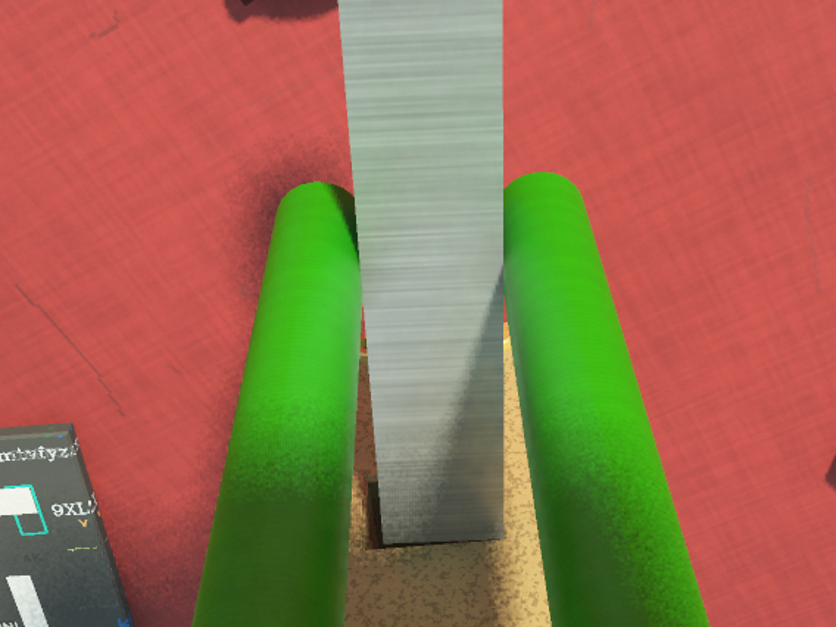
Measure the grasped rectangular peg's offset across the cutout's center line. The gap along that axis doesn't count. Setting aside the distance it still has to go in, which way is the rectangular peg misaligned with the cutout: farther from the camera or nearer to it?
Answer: Nearer
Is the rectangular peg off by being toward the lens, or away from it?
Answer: Toward the lens, 1.8 mm.
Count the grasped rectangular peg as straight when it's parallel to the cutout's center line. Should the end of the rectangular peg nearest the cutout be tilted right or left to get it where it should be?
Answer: right
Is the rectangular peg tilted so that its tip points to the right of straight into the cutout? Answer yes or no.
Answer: no
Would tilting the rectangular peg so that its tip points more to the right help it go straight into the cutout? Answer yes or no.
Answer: yes
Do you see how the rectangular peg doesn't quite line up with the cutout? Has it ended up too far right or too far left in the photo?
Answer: It's ended up too far right.
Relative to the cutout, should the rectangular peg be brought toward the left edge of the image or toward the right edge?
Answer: It should be brought toward the left edge.
